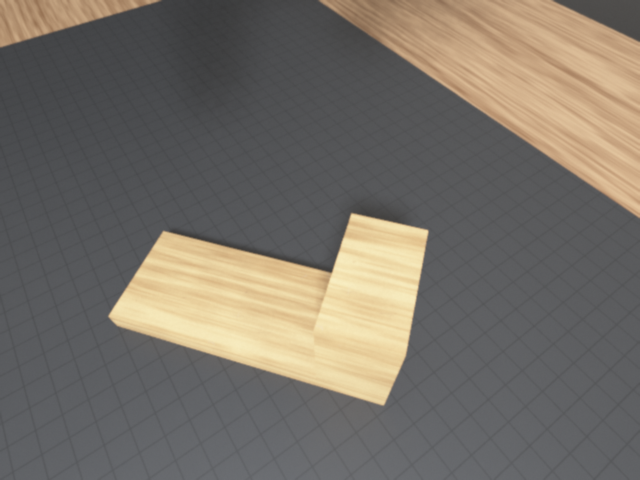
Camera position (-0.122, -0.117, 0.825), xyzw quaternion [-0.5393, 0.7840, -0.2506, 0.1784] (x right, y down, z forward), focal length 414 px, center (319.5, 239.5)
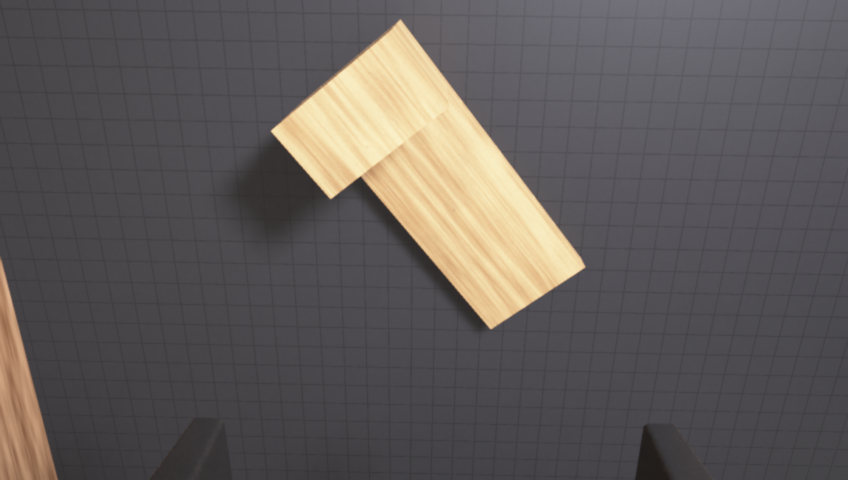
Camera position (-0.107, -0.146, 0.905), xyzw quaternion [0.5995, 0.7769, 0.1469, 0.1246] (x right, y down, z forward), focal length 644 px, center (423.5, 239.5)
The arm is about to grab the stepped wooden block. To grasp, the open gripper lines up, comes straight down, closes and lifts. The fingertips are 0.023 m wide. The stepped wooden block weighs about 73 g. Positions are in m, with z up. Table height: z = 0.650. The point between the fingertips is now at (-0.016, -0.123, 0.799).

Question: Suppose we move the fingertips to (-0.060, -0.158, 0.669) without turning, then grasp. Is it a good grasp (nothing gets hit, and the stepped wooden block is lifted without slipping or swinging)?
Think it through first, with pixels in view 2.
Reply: Open fingertips: (257, 103) and (488, 104)
Their height above the table: 0.019 m
Way in: clear.
The fingers overlap it by 0.037 m from their tips.
Width at the pads: 0.055 m
Once gripped, the pads press on it head-on.
Weight: about 73 g
Center of mass: (409, 147), 0.022 m horizontally from the middle of where it's gripped
The pads can hold that.
Answer: Yes

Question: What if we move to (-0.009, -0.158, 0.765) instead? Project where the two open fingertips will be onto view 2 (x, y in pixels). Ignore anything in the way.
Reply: (131, 362) and (457, 366)

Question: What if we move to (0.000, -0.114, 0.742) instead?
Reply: (309, 377) and (589, 380)

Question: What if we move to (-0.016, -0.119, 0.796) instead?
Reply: (254, 455) and (649, 460)
